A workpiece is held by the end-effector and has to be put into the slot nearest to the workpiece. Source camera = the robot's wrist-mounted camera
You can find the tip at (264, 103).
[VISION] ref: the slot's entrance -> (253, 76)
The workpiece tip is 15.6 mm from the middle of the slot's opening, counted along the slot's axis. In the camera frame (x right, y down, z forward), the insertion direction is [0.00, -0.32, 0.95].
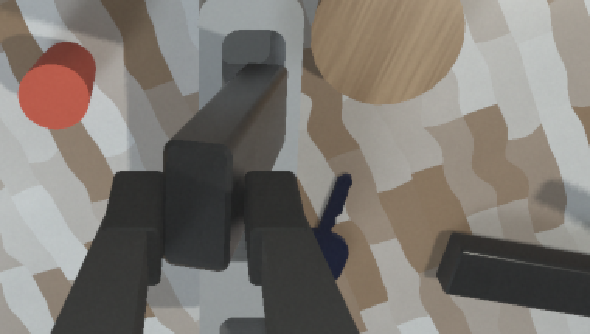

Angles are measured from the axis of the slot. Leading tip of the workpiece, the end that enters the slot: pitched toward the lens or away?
Away
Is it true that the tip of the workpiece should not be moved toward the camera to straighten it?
No
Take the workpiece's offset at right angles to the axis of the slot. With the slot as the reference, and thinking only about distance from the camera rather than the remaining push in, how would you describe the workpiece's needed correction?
Closer to the camera
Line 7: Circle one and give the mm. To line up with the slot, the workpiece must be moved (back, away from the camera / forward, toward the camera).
Forward, toward the camera, 2.9 mm
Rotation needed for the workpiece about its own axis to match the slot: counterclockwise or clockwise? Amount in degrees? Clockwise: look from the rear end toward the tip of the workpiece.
0°
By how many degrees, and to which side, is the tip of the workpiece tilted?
12° to the right
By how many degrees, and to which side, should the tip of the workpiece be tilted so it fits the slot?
12° to the left
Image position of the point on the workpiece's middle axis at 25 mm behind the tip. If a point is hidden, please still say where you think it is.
(249, 126)
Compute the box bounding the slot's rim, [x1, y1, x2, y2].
[221, 29, 285, 120]
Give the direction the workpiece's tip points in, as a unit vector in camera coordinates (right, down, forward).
[0.25, -0.11, 0.96]
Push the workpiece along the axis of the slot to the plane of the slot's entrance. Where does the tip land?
(260, 82)
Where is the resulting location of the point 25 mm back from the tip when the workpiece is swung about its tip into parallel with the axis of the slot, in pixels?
(272, 144)
